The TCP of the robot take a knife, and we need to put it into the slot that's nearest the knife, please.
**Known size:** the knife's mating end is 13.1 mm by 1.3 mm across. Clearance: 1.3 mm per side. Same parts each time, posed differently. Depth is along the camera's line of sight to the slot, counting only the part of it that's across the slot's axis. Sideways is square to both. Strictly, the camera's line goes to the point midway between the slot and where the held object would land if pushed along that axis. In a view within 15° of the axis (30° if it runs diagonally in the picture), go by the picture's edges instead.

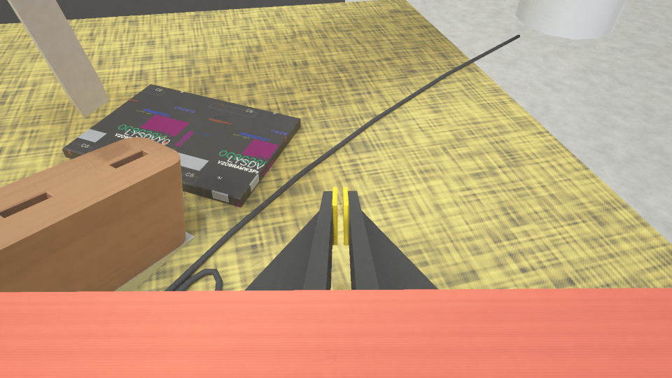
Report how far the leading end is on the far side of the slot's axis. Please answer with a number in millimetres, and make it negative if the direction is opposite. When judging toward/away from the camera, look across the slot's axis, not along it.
-0.7
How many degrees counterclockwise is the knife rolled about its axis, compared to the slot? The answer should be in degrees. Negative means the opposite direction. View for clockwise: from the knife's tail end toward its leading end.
5
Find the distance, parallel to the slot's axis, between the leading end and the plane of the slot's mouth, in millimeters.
22.4 mm

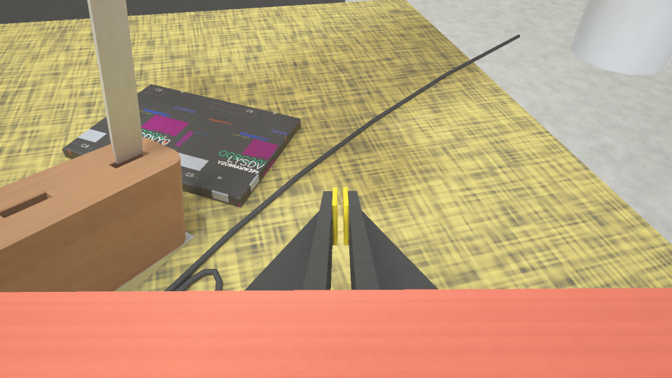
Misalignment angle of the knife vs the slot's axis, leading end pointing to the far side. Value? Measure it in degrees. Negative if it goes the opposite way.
0
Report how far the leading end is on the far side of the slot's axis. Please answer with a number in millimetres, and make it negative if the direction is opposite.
0.0
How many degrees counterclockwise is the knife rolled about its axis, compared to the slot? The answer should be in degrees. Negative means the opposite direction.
0
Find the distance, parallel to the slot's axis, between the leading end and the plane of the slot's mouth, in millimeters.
0.2 mm

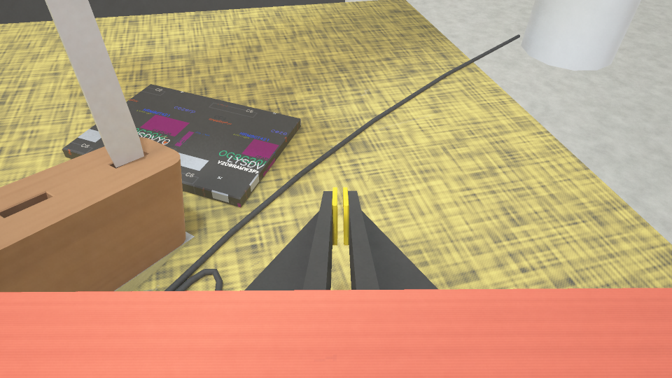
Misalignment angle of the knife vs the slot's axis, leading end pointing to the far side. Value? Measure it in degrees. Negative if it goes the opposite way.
-16
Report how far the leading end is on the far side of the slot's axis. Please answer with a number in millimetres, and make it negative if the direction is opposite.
-3.7
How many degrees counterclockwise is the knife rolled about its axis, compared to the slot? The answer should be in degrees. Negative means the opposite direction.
-10
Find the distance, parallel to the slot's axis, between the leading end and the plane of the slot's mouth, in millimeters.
0.7 mm

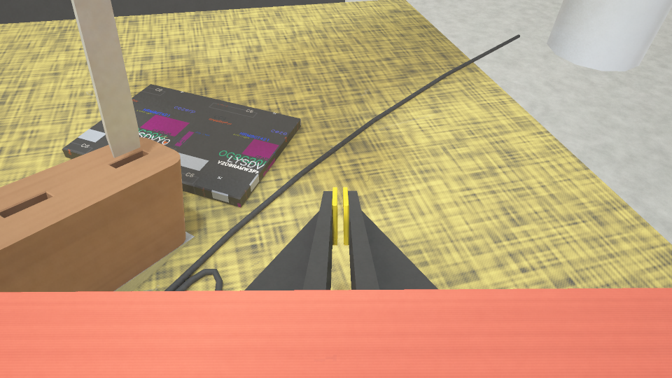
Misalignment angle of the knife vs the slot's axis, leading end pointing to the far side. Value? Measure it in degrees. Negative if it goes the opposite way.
-7
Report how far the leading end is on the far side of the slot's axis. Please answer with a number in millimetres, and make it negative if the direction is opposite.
-2.7
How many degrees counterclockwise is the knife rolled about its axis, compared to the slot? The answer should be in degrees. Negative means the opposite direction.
0
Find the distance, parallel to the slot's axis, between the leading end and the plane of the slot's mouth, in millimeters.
4.4 mm

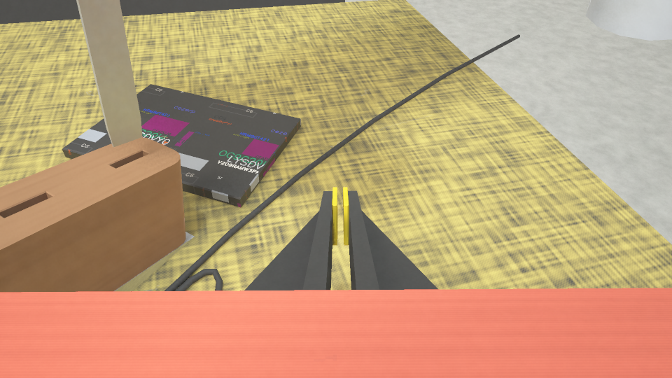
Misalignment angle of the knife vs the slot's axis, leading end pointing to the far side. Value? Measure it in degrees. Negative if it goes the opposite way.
1
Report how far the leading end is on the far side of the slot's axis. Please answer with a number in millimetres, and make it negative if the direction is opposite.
-2.2
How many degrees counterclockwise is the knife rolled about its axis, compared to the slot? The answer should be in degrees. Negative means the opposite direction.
-9
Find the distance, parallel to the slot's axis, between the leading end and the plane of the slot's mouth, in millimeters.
8.7 mm

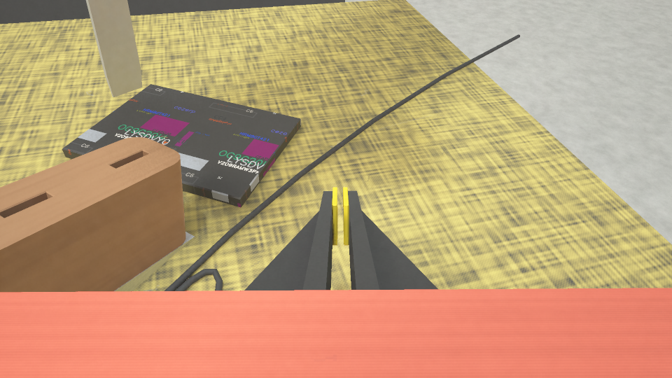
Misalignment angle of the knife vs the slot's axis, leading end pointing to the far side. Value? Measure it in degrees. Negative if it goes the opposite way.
3
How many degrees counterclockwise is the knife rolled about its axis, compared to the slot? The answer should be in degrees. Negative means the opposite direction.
-6
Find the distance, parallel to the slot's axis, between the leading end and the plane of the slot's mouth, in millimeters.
28.1 mm

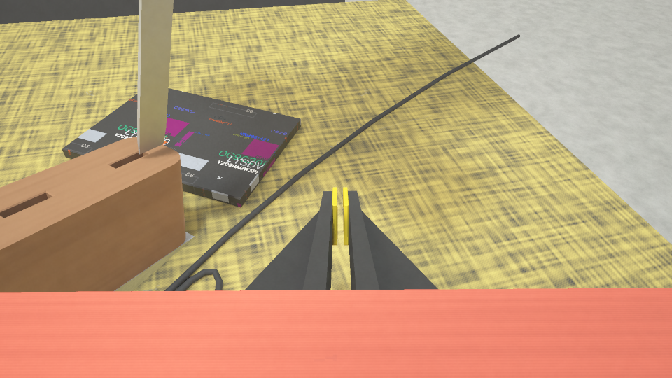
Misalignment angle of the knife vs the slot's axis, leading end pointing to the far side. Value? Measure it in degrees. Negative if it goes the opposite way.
8
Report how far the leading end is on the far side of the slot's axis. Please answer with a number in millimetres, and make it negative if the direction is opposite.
2.5
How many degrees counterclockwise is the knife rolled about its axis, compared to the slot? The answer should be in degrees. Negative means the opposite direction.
0
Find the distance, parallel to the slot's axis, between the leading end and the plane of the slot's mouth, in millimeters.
2.3 mm

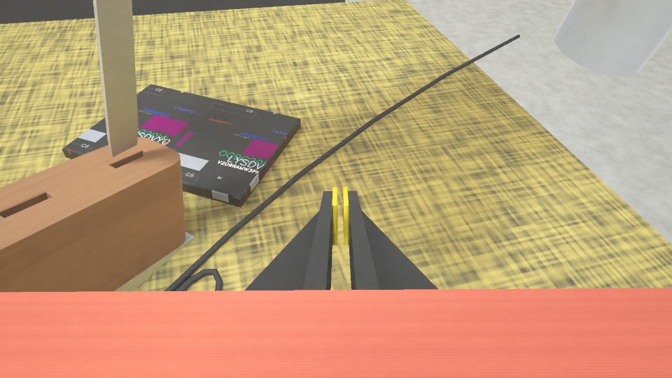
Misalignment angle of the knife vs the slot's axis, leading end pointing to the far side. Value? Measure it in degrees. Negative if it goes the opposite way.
9
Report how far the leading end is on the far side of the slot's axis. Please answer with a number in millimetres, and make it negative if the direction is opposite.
-1.0
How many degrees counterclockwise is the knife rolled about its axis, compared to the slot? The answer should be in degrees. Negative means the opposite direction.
3
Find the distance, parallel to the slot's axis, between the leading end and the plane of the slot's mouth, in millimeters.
4.3 mm
